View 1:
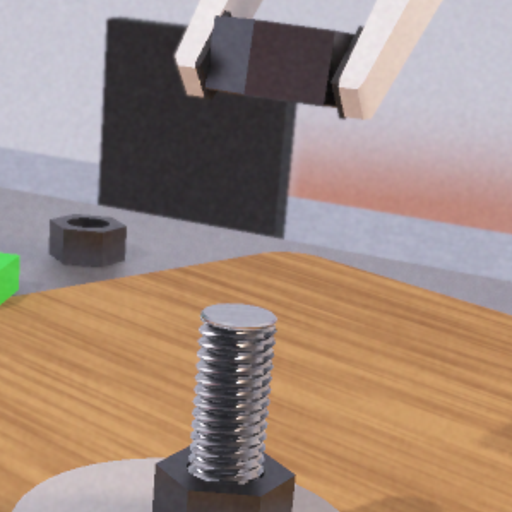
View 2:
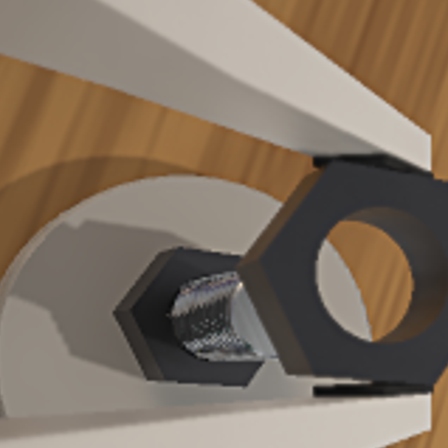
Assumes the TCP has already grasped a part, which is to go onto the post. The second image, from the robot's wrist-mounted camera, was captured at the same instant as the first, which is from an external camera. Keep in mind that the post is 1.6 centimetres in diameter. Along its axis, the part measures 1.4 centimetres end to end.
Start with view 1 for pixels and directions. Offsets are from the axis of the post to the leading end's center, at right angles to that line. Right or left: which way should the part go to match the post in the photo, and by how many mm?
Left, 4.4 mm
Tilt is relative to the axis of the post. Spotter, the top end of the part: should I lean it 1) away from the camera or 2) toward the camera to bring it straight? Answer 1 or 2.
2
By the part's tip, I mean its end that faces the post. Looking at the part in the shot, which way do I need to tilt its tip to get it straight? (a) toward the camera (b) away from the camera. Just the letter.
b
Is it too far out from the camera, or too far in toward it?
Too far out from the camera, 4.4 mm.
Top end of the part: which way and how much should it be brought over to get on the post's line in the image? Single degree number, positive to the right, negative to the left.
-3°
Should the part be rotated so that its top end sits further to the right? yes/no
no
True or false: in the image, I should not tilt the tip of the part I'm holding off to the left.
True
